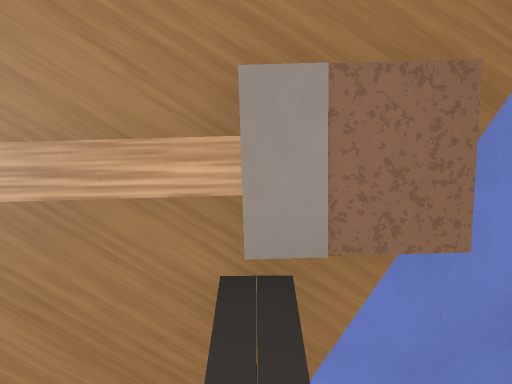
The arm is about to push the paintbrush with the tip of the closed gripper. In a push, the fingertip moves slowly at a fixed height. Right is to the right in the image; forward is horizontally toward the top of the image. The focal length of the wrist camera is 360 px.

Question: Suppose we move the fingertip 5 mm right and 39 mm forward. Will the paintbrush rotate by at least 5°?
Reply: No.
